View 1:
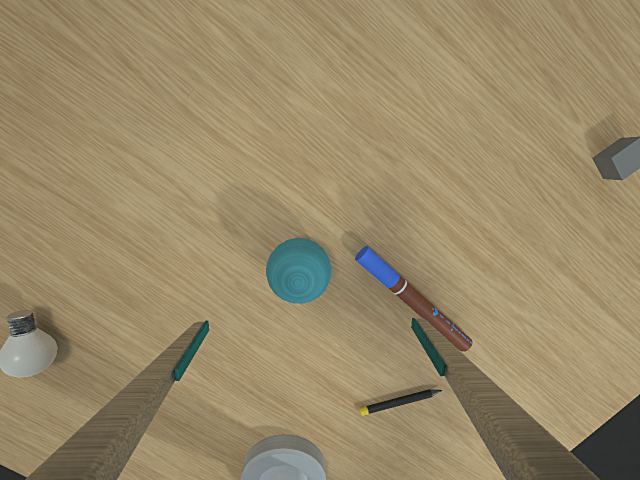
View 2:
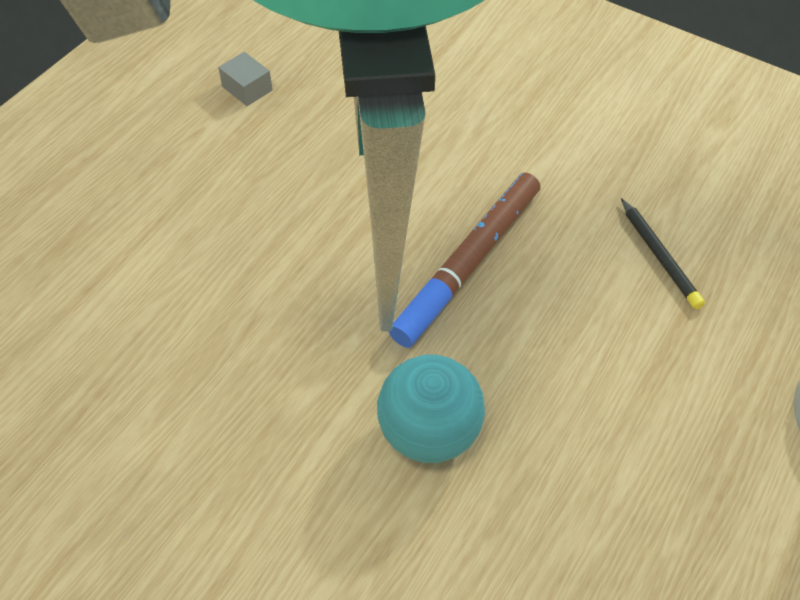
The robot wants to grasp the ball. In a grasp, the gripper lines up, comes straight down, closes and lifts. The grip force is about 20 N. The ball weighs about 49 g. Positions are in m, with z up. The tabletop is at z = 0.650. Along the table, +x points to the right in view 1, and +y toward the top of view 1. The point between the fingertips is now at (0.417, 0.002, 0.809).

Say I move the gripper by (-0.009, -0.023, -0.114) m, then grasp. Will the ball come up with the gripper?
No.
